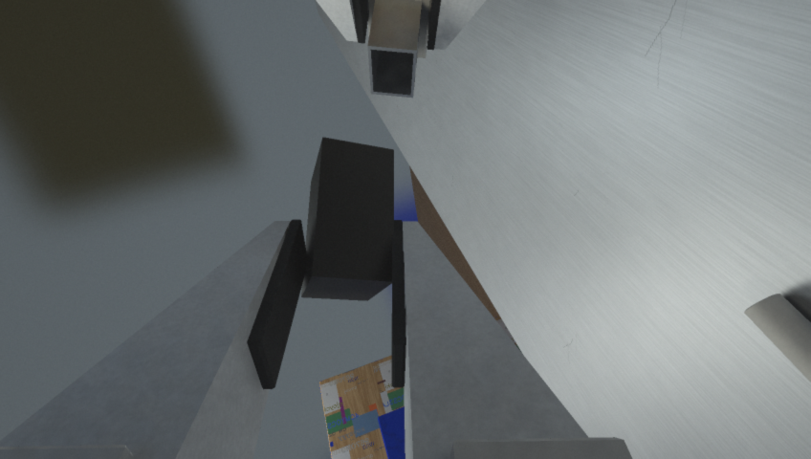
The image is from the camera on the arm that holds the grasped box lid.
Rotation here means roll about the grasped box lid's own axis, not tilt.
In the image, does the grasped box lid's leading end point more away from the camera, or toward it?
Away
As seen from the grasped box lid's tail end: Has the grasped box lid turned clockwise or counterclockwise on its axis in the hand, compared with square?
Clockwise
